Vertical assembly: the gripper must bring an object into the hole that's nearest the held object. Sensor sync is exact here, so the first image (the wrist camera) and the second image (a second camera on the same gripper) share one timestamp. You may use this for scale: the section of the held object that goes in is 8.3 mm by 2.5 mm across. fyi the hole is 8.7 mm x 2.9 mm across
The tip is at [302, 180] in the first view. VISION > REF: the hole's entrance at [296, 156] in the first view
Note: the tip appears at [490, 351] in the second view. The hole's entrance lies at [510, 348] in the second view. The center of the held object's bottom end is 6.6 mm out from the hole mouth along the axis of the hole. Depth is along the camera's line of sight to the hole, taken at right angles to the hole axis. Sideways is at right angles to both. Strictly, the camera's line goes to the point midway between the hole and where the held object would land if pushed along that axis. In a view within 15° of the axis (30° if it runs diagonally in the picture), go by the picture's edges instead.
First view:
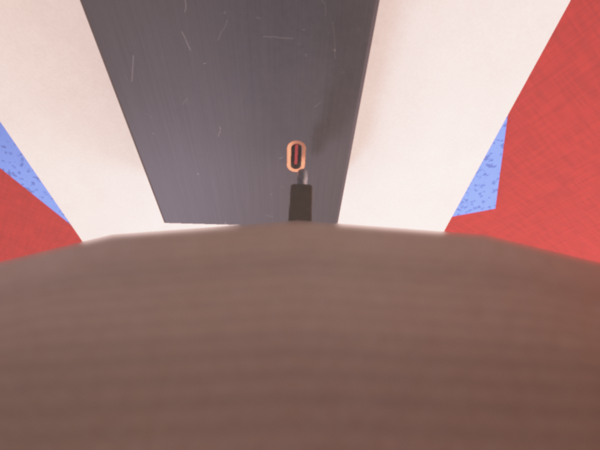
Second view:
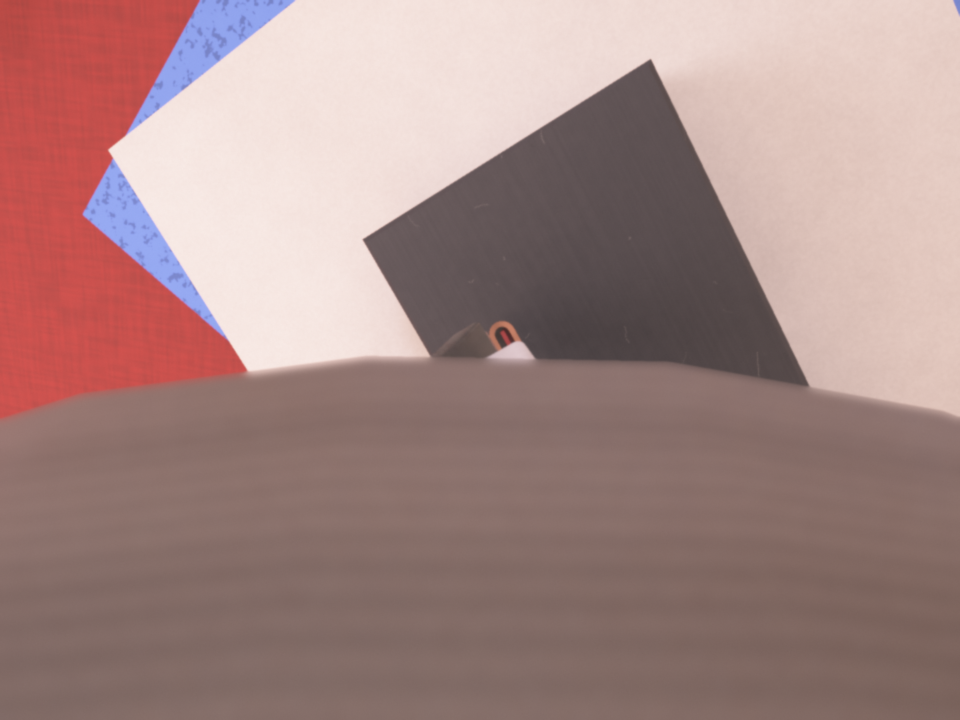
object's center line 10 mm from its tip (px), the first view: [301, 209]
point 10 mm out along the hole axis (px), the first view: [295, 183]
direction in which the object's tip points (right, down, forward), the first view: [0.04, -0.79, 0.61]
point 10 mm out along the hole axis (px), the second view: [502, 362]
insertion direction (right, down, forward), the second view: [0.18, -0.26, 0.95]
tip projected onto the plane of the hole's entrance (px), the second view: [496, 342]
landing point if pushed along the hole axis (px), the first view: [302, 162]
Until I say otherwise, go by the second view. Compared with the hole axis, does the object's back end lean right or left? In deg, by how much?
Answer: 0°
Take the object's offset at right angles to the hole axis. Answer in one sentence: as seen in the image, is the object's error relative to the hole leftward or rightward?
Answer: Its error is leftward.
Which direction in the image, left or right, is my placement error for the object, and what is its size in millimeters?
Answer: Left, 2.6 mm
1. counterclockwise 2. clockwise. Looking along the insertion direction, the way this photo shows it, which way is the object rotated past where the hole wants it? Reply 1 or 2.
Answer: 1
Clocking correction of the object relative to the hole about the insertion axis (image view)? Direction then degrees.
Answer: CW 2 deg
